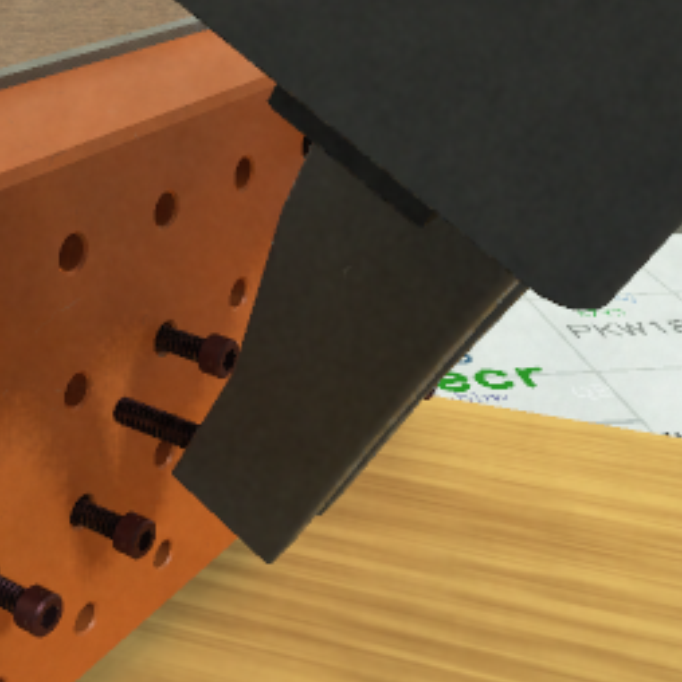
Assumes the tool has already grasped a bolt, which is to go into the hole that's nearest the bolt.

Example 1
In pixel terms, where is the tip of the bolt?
(121, 409)
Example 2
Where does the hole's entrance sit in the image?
(78, 391)
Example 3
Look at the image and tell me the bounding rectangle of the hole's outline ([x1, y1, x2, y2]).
[66, 374, 89, 408]
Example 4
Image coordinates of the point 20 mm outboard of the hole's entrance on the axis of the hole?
(170, 426)
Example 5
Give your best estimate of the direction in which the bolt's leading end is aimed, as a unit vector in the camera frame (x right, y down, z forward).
[-0.81, -0.29, 0.51]
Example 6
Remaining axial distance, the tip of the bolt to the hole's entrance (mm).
9.9 mm
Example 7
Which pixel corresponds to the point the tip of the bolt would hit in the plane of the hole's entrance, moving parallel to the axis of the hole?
(76, 392)
